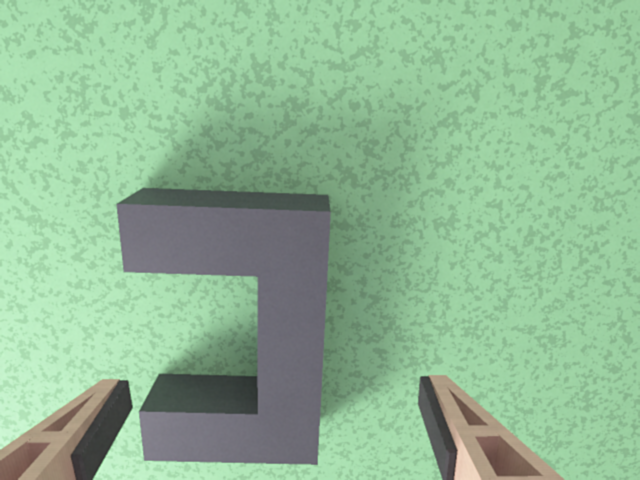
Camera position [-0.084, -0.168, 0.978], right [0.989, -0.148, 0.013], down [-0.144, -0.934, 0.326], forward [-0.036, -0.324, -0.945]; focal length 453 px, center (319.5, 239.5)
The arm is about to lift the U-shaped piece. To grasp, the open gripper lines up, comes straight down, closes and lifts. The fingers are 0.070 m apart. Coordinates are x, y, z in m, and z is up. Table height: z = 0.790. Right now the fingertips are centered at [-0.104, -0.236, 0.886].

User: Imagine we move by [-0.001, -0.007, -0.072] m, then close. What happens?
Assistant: It's held firmly, and lifts cleanly.

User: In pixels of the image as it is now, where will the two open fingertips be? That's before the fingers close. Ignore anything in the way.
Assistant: [201, 291] and [376, 289]

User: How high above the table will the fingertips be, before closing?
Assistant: 0.024 m

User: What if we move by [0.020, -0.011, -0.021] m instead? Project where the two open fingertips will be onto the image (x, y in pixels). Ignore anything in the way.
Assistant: [235, 368] and [472, 365]
